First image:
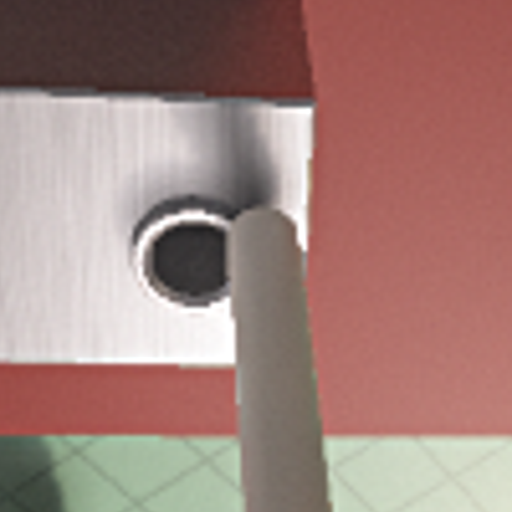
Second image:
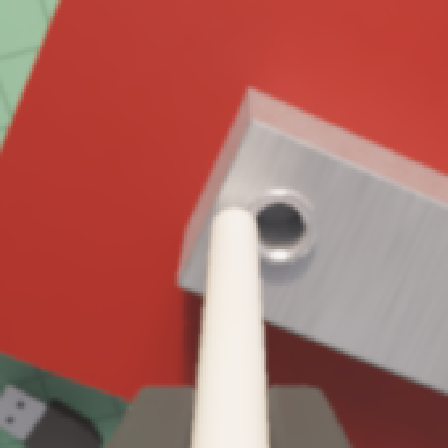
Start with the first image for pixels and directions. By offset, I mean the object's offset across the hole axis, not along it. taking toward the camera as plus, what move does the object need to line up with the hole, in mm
-3.2 mm
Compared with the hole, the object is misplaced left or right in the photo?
Right
